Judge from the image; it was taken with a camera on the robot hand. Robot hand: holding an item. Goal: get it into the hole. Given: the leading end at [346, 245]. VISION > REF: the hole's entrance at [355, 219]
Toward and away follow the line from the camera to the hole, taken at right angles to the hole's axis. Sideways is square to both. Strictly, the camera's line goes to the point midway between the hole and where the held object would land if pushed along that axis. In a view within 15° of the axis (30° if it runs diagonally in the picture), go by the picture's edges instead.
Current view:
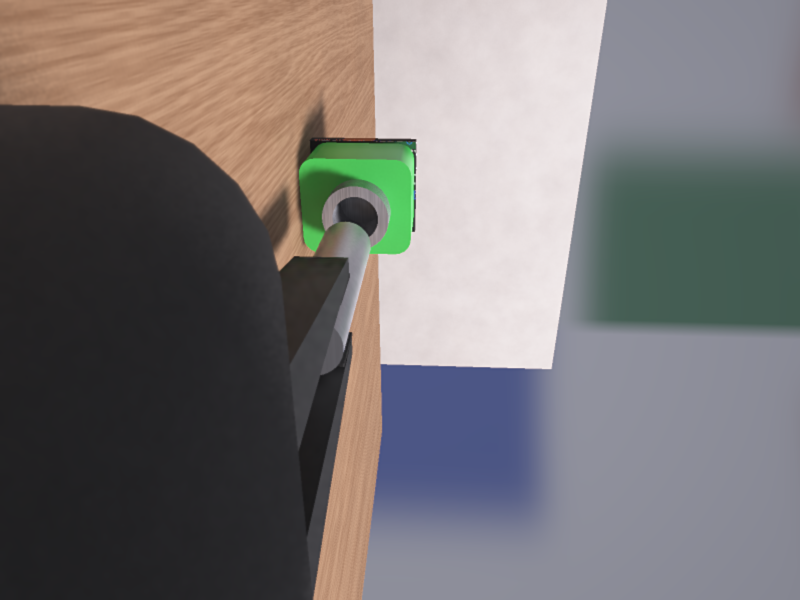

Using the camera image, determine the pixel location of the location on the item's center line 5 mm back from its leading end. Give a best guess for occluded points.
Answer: [344, 250]
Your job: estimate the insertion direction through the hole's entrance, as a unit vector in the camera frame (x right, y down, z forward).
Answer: [0.04, -0.45, 0.89]
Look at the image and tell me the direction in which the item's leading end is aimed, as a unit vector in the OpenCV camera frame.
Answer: [0.04, -0.46, 0.89]
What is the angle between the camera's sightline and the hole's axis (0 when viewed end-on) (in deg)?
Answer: 20.2°
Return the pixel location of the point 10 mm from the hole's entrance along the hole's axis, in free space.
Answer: [352, 227]
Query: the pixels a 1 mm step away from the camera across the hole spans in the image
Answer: 2.4
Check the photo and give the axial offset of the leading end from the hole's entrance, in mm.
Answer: 28.1 mm
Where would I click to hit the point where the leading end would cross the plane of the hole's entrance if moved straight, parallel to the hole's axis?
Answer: [355, 219]
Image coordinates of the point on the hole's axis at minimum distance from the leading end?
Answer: [345, 244]
